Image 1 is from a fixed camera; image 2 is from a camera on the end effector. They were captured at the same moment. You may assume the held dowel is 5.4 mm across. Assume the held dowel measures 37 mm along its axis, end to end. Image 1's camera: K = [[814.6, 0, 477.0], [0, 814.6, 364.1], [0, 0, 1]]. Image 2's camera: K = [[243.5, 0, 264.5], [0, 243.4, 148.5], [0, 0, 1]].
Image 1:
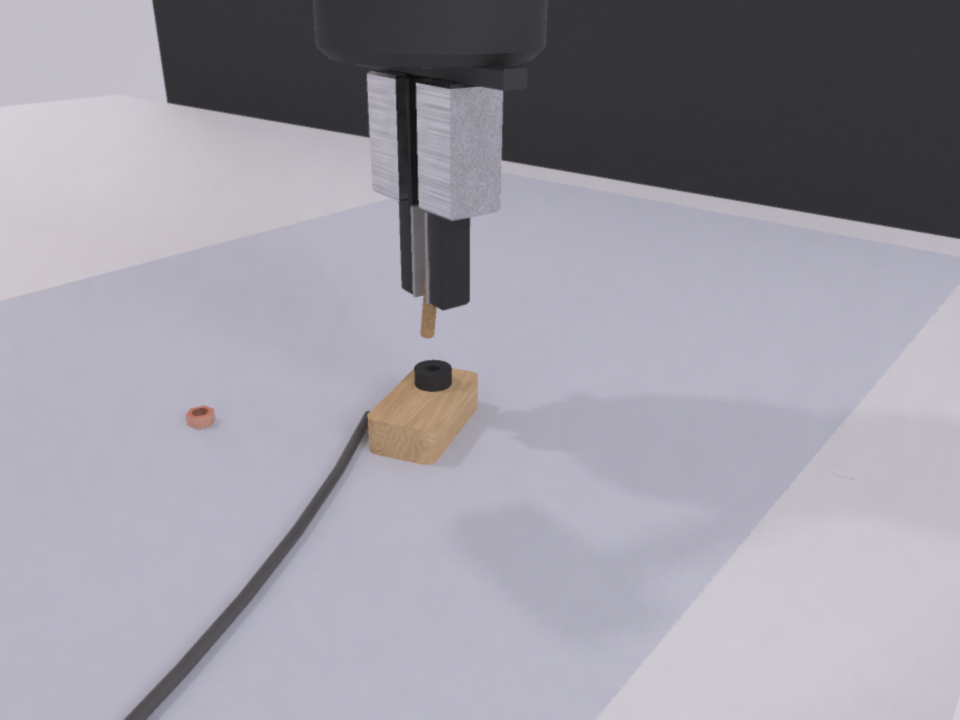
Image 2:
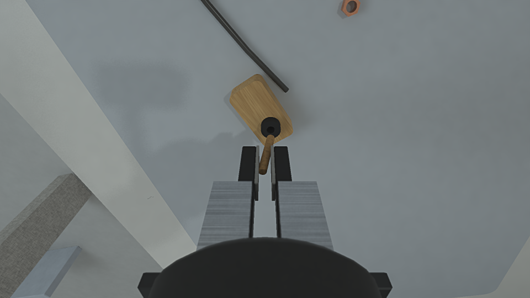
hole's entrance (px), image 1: (432, 367)
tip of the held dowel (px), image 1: (427, 335)
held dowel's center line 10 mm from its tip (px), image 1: (429, 313)
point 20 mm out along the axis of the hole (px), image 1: (432, 321)
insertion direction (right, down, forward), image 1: [-0.01, 0.90, 0.43]
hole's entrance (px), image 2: (270, 130)
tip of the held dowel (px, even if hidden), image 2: (270, 137)
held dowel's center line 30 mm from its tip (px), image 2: (263, 164)
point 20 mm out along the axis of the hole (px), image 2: (271, 145)
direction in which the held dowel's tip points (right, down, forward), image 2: [0.16, -0.57, 0.81]
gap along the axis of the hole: 14.8 mm
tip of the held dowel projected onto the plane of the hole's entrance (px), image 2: (270, 127)
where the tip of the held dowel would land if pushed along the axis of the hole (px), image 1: (427, 369)

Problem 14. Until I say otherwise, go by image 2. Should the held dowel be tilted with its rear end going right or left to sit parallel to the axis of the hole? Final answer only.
right

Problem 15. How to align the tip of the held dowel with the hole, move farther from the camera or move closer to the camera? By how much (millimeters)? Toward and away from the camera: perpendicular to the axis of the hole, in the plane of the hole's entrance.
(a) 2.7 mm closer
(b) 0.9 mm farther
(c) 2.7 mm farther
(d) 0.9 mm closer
c

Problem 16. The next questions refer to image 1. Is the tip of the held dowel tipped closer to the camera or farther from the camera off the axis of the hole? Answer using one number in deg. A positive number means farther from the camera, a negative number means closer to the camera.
7.4

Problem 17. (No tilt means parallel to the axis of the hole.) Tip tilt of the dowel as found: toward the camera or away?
As found, the tip is tilted 7.4° away from the camera.

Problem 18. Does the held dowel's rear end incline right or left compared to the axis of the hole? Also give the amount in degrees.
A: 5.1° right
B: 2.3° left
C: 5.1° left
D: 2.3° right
A
